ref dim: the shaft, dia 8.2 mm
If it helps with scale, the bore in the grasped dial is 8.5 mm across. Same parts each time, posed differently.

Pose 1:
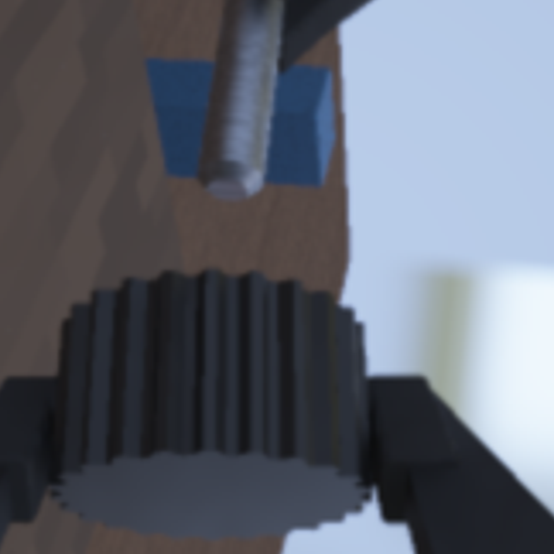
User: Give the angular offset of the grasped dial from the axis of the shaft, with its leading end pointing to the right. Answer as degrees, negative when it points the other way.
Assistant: -6
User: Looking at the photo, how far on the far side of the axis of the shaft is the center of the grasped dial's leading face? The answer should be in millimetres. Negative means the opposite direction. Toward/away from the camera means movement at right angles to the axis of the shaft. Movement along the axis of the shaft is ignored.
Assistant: +1.6
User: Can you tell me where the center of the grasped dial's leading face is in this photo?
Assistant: (213, 339)
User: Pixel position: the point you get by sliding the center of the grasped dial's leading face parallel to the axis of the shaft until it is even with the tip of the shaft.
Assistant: (231, 197)

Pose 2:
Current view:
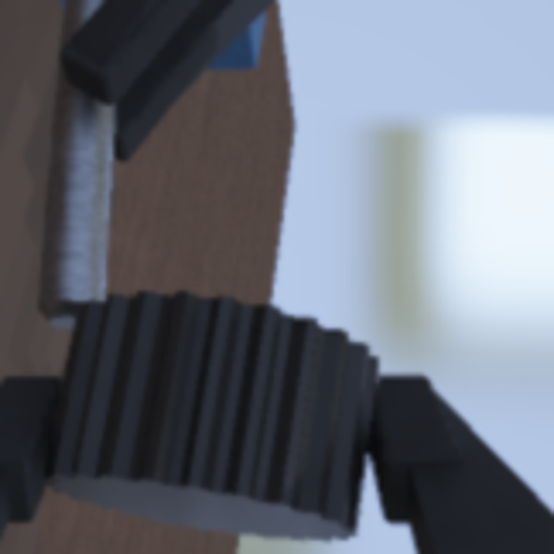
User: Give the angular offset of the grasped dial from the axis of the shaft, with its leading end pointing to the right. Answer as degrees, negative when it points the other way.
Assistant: +9
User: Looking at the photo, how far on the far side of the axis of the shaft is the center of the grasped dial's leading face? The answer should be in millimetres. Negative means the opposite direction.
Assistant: -8.9
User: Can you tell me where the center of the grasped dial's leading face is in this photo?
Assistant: (227, 345)
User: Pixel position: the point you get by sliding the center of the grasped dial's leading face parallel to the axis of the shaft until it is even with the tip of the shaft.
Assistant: (227, 304)

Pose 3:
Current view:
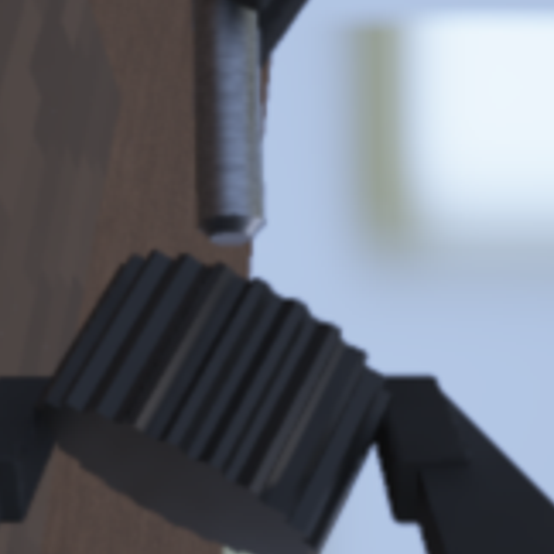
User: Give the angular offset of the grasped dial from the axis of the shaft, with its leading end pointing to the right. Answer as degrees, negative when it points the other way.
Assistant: +29
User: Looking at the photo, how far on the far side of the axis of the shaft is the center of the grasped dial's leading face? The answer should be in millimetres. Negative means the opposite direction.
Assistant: -0.2
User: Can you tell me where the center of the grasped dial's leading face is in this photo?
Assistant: (250, 345)
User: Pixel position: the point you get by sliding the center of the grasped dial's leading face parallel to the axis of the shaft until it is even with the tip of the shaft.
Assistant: (246, 237)

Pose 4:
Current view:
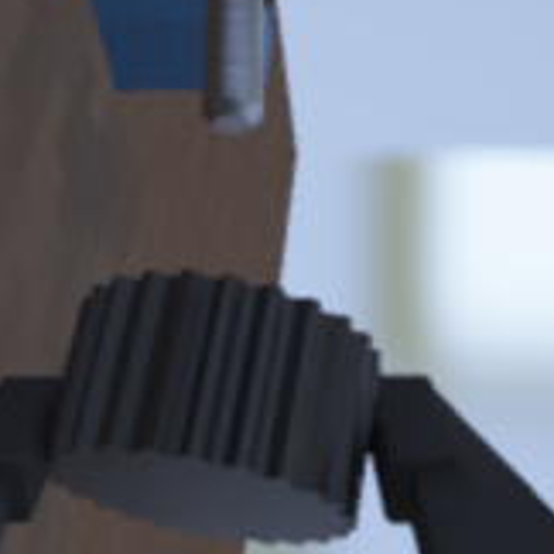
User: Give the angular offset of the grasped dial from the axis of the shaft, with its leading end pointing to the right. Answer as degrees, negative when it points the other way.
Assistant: +10
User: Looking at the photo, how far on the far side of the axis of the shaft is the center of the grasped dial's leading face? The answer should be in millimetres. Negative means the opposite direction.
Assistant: -7.9
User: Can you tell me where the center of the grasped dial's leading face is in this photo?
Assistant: (230, 341)
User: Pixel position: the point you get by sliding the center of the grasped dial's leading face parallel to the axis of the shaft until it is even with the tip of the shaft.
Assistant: (232, 93)

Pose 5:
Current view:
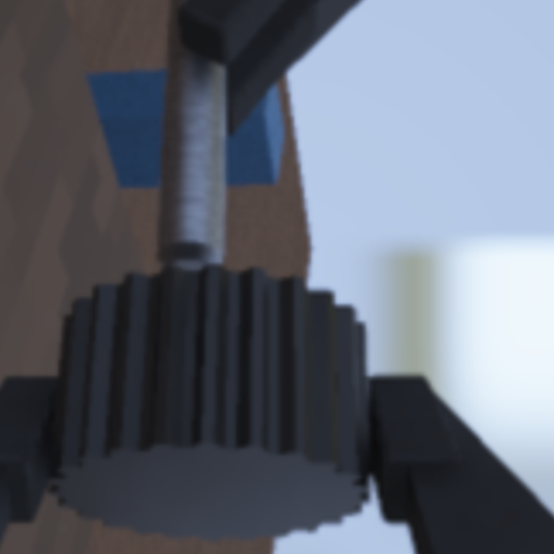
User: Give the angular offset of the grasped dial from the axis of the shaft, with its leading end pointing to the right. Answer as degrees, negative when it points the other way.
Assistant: +1
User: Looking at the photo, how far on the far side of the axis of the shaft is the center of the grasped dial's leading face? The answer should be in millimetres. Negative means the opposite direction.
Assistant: -3.2
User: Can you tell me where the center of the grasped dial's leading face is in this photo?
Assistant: (214, 338)
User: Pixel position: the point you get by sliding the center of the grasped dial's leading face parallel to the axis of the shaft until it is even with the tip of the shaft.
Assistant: (215, 257)

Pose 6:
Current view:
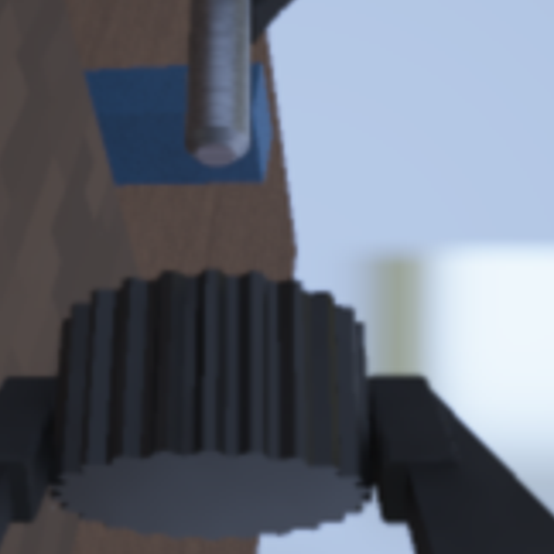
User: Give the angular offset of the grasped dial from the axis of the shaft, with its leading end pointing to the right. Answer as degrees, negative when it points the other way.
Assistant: 0
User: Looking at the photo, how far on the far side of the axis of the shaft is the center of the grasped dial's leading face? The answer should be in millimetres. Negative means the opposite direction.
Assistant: 0.0
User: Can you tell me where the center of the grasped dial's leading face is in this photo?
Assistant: (213, 339)
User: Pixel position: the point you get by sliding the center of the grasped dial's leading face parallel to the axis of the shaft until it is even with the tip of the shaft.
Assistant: (216, 155)

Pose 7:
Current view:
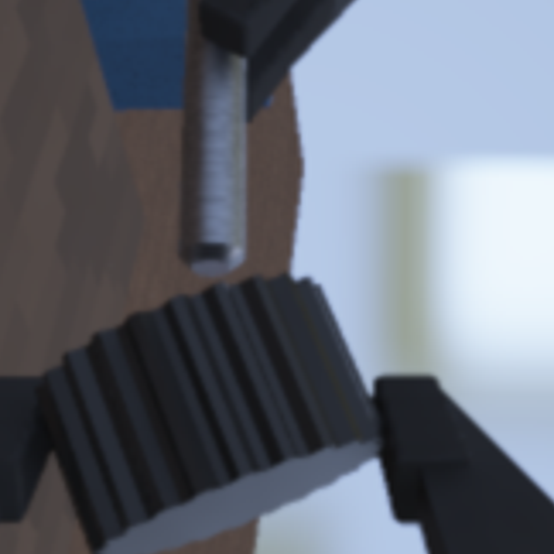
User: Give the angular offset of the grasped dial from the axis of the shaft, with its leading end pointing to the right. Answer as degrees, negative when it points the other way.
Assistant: -22
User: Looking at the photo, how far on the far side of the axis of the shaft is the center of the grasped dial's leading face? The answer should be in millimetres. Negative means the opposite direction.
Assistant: -4.8
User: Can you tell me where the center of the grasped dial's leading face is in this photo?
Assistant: (180, 348)
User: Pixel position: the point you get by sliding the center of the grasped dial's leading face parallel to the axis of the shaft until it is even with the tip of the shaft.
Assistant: (182, 251)

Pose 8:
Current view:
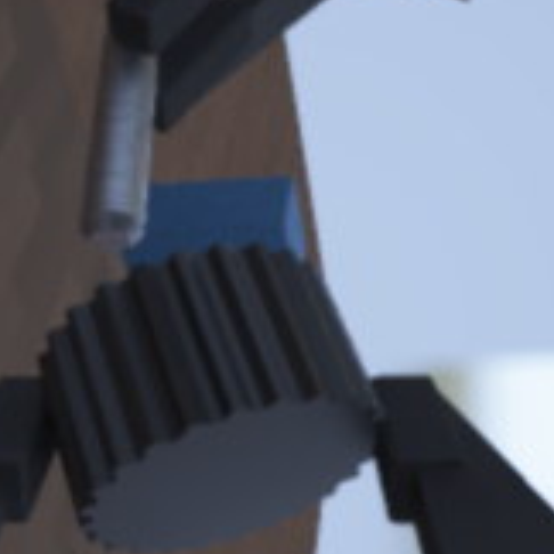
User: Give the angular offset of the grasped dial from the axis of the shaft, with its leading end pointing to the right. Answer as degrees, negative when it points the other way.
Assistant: -19
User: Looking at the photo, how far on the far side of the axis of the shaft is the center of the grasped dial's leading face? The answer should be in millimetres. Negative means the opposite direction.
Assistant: -3.4
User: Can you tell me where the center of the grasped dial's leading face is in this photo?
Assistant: (184, 338)
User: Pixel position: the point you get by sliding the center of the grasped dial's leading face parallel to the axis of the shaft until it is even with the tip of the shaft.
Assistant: (188, 229)
